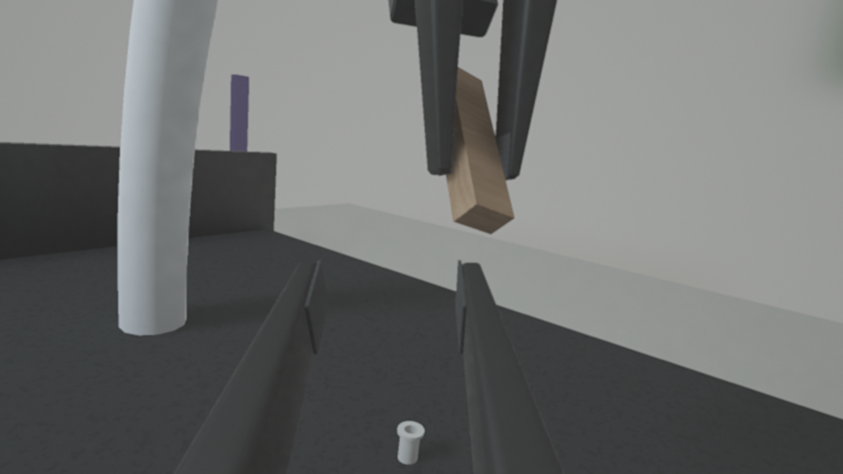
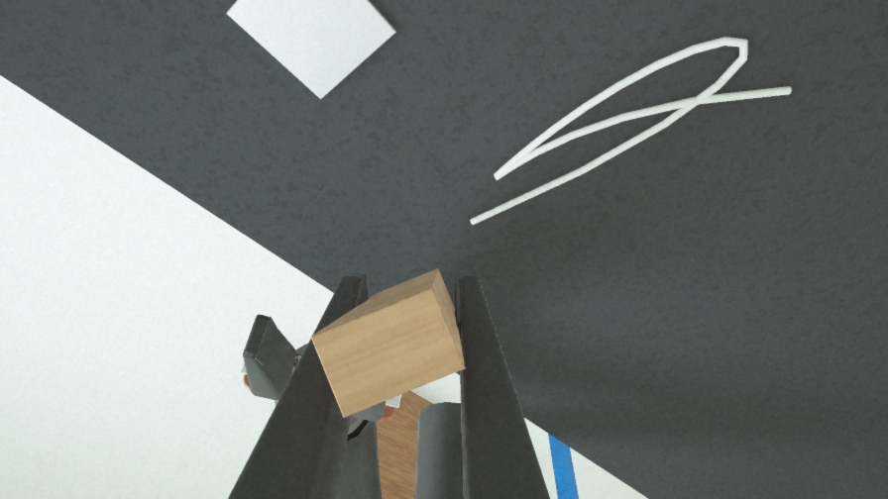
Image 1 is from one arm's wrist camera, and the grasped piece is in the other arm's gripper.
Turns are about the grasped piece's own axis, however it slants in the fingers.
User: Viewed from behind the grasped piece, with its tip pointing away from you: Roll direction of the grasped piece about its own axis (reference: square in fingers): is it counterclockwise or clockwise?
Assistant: Counterclockwise
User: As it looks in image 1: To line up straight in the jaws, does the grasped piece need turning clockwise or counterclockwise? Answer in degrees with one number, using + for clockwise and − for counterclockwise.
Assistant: -22
